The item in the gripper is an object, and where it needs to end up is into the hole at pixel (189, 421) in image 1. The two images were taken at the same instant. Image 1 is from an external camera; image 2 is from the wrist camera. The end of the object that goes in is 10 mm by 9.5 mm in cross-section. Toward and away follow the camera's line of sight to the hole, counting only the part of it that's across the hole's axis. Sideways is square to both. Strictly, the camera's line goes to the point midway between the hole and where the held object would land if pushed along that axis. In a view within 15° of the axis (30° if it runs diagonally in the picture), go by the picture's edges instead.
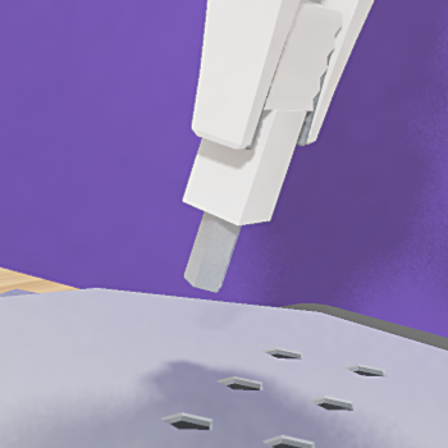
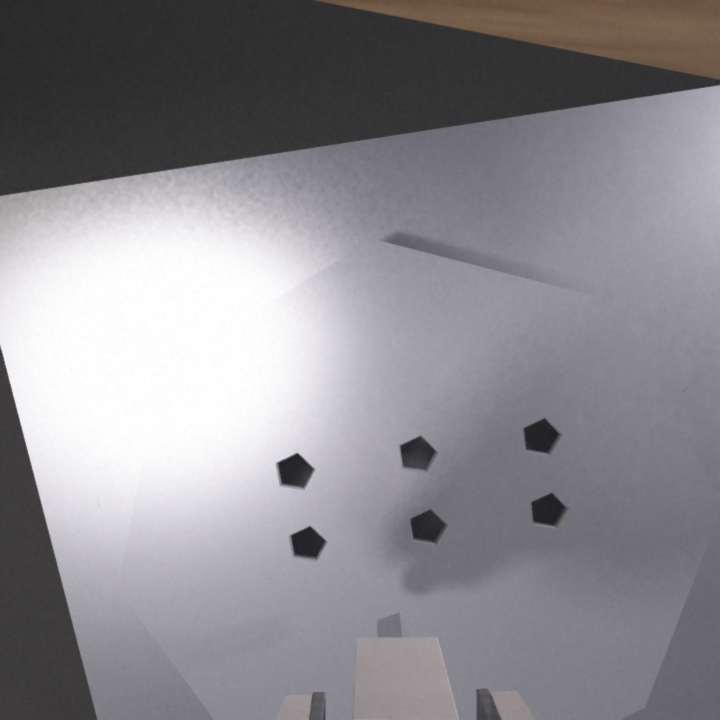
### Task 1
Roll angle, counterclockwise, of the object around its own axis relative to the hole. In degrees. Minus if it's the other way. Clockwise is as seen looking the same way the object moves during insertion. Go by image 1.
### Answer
-7
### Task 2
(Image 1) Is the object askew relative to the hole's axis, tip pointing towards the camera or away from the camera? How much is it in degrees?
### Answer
Away, 4°
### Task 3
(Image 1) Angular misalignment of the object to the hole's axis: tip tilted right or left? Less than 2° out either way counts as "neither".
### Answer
Left
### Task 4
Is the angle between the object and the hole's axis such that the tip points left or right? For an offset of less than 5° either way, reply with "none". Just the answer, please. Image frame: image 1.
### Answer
Left
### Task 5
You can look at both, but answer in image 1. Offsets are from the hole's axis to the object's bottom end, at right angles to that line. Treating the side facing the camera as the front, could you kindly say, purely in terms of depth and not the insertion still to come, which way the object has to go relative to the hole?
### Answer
Toward the front
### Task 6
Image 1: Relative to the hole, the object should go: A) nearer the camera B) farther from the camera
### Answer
A
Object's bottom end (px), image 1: (203, 284)
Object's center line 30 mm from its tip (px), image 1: (240, 170)
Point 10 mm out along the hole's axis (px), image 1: (194, 376)
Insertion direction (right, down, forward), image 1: [-0.13, 0.96, 0.26]
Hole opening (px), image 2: (548, 511)
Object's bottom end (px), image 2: (393, 630)
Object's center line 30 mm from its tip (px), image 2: (400, 701)
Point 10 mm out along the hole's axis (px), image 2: (561, 527)
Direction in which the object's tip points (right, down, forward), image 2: [0.02, 0.04, 1.00]
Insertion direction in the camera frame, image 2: [0.00, -0.16, 0.99]
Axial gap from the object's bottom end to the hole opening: 19 mm
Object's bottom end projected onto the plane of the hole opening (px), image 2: (389, 587)
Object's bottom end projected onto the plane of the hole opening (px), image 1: (194, 357)
